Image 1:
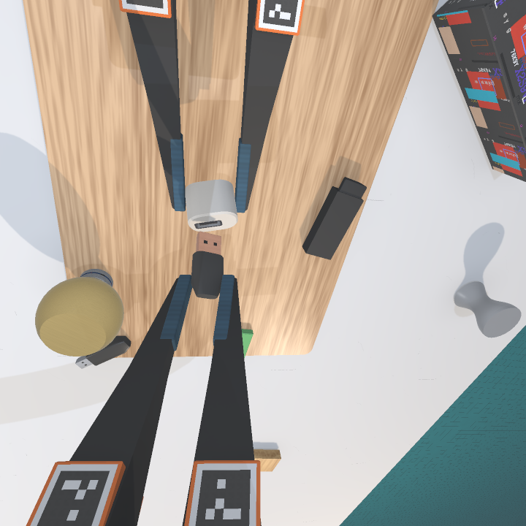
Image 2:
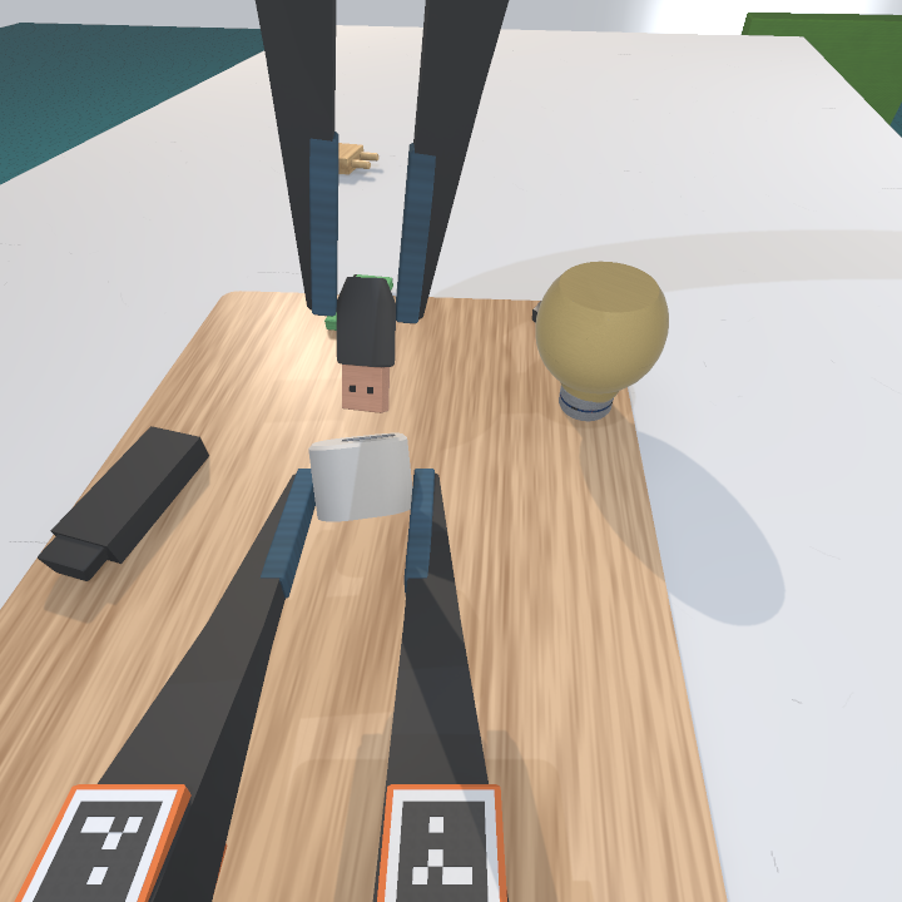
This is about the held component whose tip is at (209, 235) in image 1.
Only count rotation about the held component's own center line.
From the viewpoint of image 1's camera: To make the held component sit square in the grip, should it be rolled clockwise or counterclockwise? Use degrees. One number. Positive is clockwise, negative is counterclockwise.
-30
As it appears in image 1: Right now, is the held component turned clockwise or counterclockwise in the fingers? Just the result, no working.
clockwise
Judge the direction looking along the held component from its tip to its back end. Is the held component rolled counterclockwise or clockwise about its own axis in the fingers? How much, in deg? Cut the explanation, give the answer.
counterclockwise, 30°
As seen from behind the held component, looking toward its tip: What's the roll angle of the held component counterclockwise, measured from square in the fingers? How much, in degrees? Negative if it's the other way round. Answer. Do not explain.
-30
